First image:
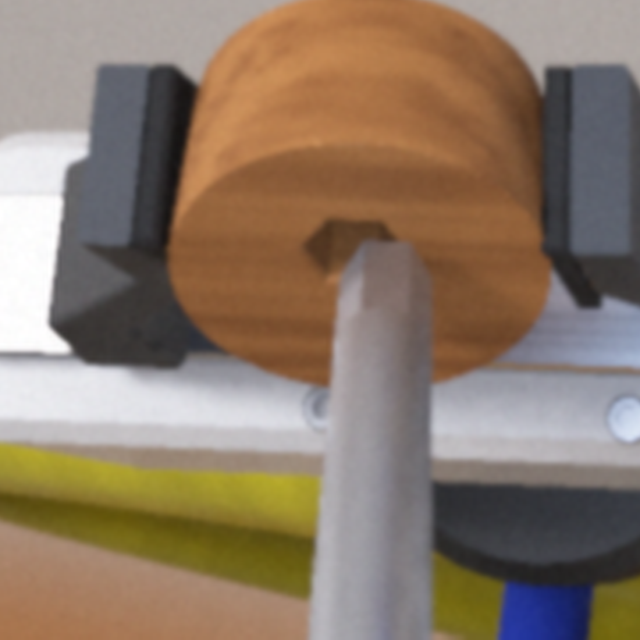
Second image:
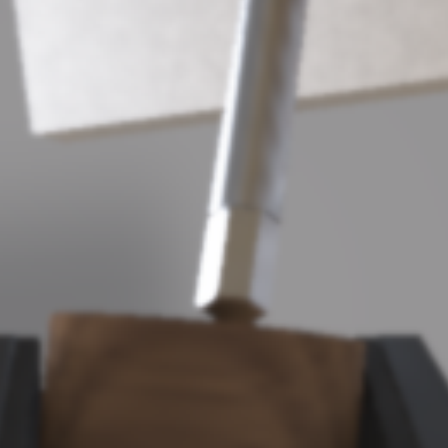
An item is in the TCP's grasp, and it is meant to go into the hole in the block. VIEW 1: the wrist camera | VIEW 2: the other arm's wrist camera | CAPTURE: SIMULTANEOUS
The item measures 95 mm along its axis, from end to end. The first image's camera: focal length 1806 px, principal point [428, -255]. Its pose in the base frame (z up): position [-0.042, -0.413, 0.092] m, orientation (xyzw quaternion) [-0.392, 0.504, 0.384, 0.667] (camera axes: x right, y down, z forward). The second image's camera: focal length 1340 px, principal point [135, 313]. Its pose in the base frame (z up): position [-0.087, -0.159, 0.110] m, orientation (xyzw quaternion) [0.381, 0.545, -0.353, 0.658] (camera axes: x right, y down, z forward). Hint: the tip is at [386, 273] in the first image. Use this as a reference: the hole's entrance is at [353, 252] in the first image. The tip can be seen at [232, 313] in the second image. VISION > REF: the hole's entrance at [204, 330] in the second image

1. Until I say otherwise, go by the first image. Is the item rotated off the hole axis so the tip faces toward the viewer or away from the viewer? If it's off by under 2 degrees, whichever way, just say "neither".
away
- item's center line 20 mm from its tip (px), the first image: [379, 439]
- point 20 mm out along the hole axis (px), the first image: [335, 492]
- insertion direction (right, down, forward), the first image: [0.03, -0.58, 0.82]
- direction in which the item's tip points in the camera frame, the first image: [0.00, -0.25, 0.97]
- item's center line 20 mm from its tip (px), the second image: [257, 136]
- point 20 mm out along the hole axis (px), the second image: [222, 125]
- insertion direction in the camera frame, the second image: [-0.09, 0.99, -0.06]
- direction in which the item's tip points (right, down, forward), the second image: [-0.15, 0.90, -0.40]
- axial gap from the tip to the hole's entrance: 1.9 mm
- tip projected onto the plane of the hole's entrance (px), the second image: [230, 333]
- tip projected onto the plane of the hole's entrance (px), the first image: [387, 254]
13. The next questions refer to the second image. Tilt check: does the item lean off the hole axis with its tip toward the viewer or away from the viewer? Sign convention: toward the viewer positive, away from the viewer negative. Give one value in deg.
21
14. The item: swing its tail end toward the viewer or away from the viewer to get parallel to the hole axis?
toward
